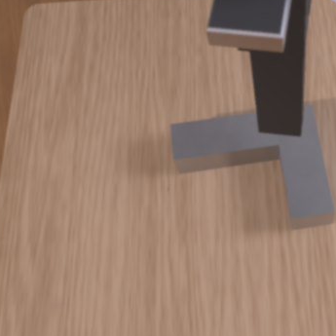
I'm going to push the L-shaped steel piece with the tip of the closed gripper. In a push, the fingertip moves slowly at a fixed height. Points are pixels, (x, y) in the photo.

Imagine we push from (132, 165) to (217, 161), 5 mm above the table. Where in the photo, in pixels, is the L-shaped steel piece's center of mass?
(266, 154)

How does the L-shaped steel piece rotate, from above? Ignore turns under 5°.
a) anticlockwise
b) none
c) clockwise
b
